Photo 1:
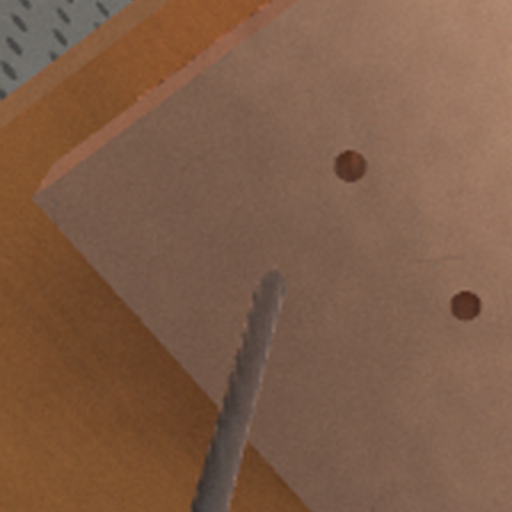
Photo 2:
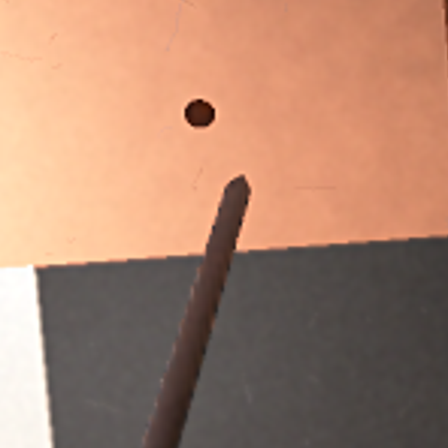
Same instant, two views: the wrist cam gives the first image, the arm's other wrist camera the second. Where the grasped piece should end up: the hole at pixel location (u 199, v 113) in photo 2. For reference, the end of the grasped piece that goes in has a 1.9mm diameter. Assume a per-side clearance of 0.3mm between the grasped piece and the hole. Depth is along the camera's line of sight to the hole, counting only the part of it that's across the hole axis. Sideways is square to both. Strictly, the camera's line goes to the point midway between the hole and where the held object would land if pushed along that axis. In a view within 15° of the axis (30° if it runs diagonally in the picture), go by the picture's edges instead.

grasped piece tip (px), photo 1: (276, 268)
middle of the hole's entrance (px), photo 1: (350, 166)
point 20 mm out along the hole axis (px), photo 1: (332, 272)
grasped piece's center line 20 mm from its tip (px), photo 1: (238, 403)
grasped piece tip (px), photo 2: (242, 175)
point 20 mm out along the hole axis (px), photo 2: (155, 214)
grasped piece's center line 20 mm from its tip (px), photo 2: (204, 301)
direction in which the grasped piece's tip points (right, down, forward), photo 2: [-0.03, -0.30, 0.95]
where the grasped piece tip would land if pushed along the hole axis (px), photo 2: (263, 114)
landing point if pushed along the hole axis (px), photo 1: (293, 200)
